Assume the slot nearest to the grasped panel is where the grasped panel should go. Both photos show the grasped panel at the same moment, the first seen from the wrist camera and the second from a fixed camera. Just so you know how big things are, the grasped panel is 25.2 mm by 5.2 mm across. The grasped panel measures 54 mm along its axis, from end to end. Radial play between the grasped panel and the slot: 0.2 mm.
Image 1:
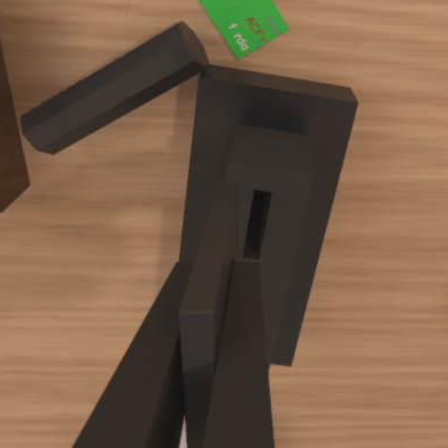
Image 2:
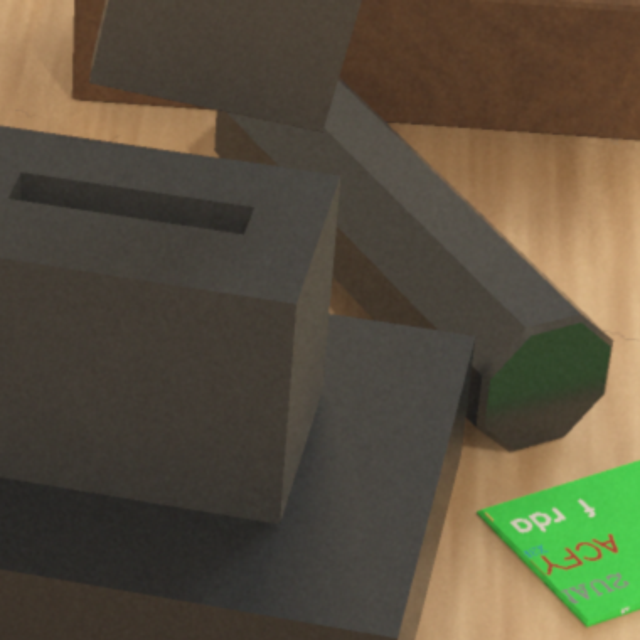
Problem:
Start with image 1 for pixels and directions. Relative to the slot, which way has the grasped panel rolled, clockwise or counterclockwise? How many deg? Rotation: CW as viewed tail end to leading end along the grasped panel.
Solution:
counterclockwise, 10°

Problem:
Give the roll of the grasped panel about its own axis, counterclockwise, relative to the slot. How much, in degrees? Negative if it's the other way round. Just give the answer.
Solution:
+10

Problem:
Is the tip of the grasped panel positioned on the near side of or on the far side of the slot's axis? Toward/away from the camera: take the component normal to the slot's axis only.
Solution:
near side

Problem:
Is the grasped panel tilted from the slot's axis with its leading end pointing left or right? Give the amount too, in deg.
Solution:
0°

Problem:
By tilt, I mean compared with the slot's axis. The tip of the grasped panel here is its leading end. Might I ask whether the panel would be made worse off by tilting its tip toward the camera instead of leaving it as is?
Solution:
No

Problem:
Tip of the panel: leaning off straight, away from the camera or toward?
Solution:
Away
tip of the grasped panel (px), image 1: (229, 225)
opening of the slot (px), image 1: (256, 225)
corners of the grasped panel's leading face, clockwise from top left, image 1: (218, 182), (237, 182), (239, 265), (221, 266)
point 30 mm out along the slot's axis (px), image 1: (250, 302)
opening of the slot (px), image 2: (131, 203)
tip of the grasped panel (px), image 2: (206, 95)
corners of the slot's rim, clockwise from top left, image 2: (21, 172), (254, 207), (244, 234), (7, 198)
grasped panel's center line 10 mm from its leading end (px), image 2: (228, 15)
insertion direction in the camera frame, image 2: [-0.03, 0.80, 0.60]
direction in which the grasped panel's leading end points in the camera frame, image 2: [-0.20, 0.76, 0.62]
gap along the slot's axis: 9.4 mm
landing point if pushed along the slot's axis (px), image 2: (202, 171)
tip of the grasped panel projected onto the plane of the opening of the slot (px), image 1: (232, 205)

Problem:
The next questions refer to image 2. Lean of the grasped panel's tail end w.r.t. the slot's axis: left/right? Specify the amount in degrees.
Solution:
right, 10°

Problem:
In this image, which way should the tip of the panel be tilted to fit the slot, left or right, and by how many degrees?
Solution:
Right, 10 degrees
